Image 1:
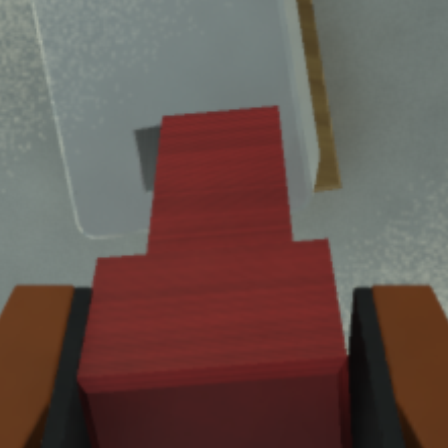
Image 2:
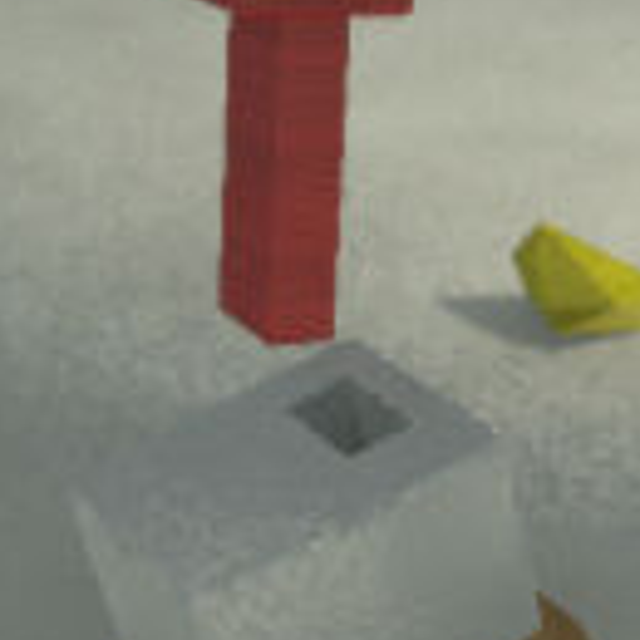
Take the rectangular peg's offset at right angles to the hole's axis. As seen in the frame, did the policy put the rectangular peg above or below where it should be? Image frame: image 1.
Above

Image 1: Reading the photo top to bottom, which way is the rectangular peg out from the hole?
Toward the top

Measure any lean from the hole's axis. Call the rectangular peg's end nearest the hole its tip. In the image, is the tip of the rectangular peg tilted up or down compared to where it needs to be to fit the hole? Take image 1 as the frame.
up

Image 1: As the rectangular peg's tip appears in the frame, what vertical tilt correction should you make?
Tip tilted down

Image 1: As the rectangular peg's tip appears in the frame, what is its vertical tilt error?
Tip tilted up

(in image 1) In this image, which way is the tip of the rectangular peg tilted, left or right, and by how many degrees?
Left, 7 degrees

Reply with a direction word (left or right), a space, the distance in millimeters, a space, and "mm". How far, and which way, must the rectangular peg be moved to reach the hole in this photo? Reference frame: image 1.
left 6.7 mm

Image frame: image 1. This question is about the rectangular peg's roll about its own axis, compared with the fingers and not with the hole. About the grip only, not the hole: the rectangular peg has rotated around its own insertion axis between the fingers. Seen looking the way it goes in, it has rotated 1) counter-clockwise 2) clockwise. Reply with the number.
1

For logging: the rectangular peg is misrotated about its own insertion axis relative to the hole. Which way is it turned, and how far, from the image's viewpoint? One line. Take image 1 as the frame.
clockwise 5 degrees

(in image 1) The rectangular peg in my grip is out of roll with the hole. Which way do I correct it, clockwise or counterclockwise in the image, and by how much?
Counterclockwise, by 5°.
